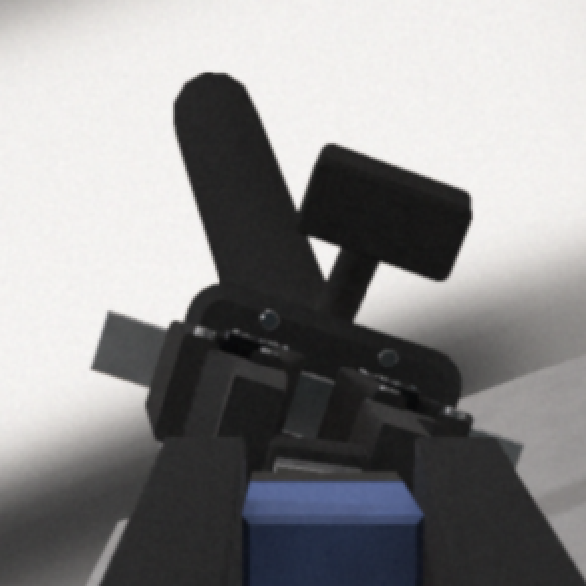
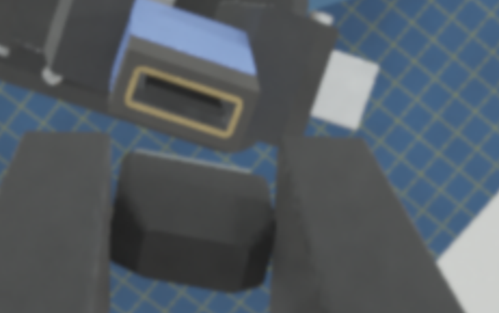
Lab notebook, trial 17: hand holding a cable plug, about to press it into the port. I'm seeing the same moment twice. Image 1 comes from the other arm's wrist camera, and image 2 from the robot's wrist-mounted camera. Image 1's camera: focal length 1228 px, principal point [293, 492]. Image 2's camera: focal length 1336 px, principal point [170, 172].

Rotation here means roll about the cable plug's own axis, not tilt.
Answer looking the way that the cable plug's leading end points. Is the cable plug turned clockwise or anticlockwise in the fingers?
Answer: Clockwise
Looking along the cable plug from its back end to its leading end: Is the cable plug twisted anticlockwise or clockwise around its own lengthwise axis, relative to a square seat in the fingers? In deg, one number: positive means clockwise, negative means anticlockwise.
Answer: +10
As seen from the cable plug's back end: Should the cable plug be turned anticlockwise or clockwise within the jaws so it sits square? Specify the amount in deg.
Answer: 10 degrees anticlockwise
